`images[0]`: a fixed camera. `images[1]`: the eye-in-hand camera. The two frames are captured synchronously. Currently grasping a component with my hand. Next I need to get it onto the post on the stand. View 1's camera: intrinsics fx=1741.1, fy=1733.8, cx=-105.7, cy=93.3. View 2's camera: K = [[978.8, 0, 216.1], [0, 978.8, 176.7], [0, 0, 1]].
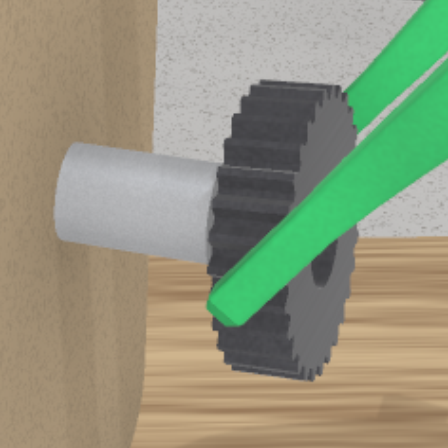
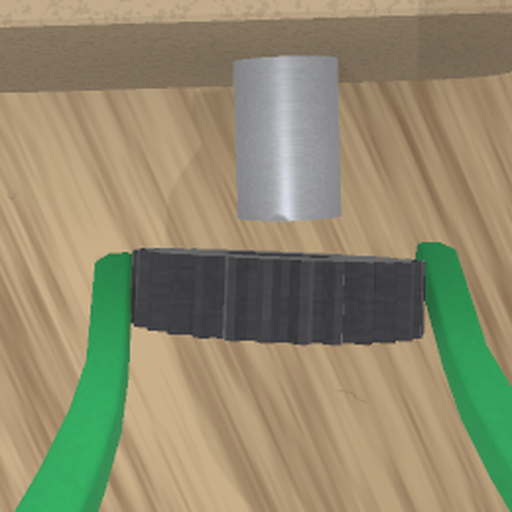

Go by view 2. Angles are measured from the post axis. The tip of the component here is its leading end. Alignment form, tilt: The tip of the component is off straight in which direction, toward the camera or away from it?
The tip is off straight by 5.6° away from the camera.
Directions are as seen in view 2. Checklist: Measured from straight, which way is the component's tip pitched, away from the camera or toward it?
The tip is pitched 5.6° away from the camera.
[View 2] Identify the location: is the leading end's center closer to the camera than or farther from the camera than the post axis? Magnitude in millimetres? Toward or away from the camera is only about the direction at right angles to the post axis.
0.2 mm closer
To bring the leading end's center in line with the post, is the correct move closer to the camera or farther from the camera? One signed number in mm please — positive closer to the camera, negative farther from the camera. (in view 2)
-0.2
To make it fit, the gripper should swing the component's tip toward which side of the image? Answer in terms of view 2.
Left
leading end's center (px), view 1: [253, 225]
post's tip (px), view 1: [218, 214]
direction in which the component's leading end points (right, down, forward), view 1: [-0.88, -0.07, 0.46]
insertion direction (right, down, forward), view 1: [-0.92, -0.13, 0.37]
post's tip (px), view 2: [289, 216]
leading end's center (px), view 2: [277, 254]
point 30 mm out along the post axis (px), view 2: [295, 443]
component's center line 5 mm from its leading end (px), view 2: [276, 293]
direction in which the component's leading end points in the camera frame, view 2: [0.04, -1.00, 0.05]
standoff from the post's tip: 5.0 mm
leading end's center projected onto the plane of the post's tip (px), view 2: [276, 216]
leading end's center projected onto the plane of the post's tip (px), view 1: [215, 219]
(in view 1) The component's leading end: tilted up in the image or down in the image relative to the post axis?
down
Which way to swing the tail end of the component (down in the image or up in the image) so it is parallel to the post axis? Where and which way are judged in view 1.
down
